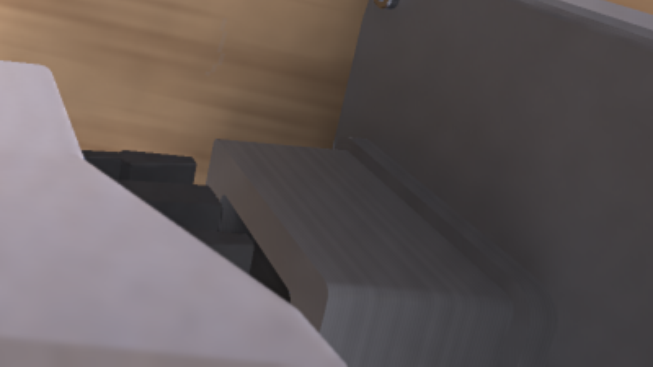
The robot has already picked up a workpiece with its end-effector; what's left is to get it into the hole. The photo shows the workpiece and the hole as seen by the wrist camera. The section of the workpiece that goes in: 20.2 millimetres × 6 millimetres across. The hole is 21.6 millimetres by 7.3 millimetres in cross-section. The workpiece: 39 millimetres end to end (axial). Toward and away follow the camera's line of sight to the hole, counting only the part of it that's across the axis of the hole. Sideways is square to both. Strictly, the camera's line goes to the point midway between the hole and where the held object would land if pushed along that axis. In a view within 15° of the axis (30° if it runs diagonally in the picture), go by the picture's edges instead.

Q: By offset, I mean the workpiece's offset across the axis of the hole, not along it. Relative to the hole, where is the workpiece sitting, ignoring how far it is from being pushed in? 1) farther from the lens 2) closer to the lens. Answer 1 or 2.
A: 2
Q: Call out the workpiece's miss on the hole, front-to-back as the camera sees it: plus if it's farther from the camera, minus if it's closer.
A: -12 mm
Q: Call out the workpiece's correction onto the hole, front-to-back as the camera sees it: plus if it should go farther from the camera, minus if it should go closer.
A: +12 mm
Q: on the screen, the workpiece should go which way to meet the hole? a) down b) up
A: a
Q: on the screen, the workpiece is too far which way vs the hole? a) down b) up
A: b
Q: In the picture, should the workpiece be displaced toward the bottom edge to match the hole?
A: Yes
